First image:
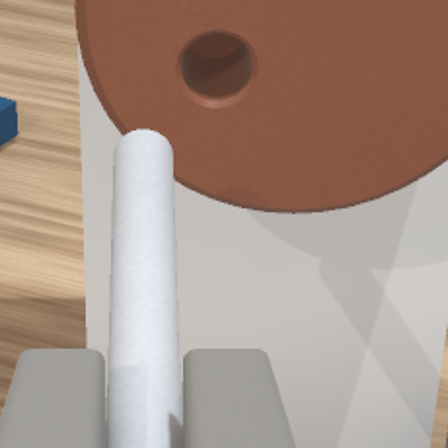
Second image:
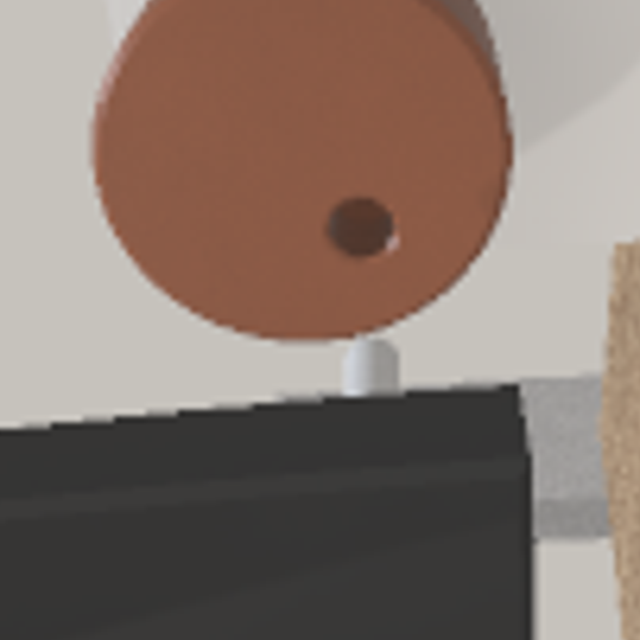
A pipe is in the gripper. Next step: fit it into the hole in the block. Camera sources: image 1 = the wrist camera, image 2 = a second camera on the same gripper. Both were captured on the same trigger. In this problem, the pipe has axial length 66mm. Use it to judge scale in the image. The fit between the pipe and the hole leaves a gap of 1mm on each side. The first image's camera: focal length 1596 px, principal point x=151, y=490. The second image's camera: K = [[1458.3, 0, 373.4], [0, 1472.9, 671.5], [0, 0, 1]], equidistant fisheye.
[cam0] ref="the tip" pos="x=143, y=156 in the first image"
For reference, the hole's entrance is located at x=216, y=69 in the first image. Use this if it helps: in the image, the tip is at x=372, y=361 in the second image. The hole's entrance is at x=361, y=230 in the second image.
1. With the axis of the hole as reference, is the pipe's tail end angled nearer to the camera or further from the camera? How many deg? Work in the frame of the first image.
further, 1 deg
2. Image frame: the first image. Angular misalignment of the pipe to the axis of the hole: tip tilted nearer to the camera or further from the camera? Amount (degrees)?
nearer, 1 deg
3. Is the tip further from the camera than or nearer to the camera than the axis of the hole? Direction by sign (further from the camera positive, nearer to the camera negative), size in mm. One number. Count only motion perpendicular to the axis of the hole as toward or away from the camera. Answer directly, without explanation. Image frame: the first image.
+0.6
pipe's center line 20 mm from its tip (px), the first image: x=143, y=252
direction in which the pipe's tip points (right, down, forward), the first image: [-0.01, -0.65, 0.76]
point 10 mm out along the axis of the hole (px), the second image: x=360, y=261
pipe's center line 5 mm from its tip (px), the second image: x=373, y=381
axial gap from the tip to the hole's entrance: 20.3 mm
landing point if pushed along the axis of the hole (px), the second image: x=375, y=289
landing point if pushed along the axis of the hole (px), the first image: x=143, y=77
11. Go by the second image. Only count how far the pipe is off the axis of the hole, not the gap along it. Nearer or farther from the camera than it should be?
farther
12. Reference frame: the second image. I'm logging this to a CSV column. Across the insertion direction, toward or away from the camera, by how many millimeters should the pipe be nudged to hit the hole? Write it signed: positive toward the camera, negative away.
8.6
